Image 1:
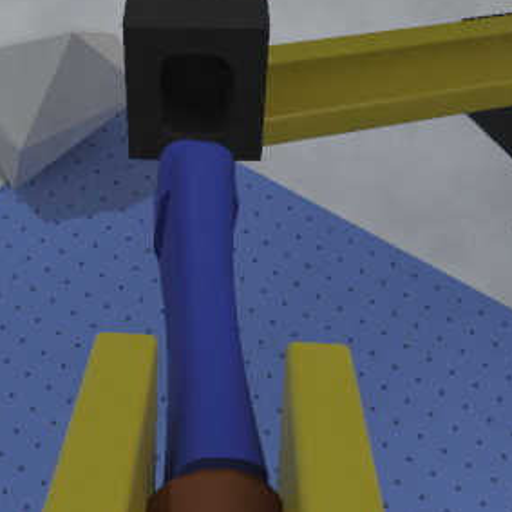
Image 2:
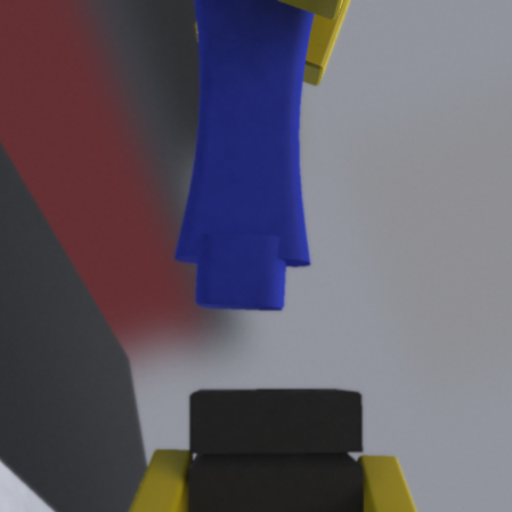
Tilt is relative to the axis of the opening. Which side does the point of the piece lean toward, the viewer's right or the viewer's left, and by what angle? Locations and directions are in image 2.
The viewer's left, 3°
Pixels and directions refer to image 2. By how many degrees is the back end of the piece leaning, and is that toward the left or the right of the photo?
3°, toward the right.
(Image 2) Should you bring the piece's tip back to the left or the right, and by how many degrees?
The right, 3°
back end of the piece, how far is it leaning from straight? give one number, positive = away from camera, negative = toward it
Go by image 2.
-2°
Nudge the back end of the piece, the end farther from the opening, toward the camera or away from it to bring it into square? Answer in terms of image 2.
Away from it
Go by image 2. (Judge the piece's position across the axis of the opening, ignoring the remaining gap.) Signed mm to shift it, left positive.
-4.4 mm
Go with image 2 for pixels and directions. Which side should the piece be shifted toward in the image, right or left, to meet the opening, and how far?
Right, 4.4 mm
